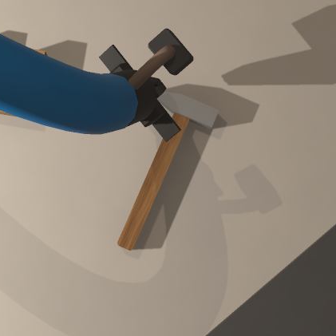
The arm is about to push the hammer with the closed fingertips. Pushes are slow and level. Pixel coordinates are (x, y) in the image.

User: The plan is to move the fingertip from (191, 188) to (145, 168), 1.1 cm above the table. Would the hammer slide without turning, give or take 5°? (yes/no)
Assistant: no
